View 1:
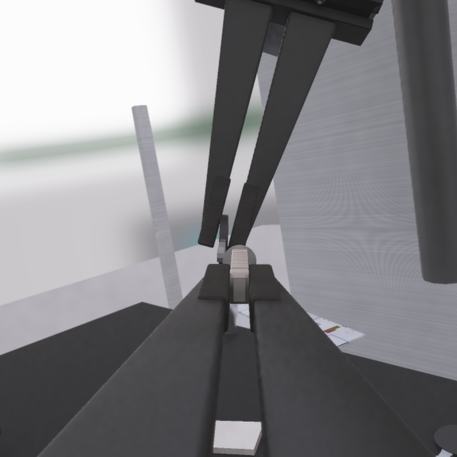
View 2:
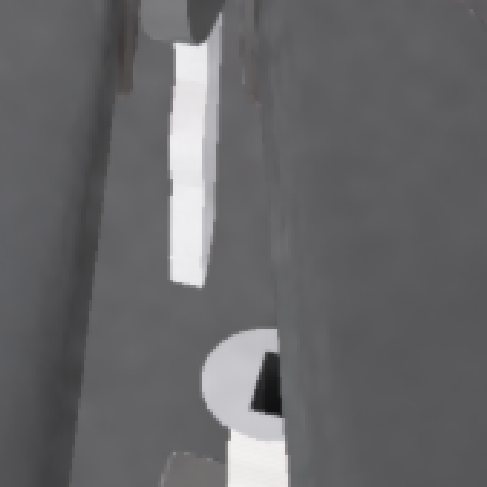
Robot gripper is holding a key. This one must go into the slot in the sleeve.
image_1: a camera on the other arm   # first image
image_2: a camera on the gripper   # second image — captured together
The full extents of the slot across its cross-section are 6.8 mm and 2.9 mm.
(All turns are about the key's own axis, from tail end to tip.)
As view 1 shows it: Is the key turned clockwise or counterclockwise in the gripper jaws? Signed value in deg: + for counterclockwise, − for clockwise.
12.4
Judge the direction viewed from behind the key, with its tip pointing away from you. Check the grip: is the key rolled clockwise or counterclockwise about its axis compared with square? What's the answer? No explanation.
Clockwise
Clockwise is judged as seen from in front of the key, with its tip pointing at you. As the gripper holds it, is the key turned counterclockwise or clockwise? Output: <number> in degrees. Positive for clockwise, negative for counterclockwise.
-12.4
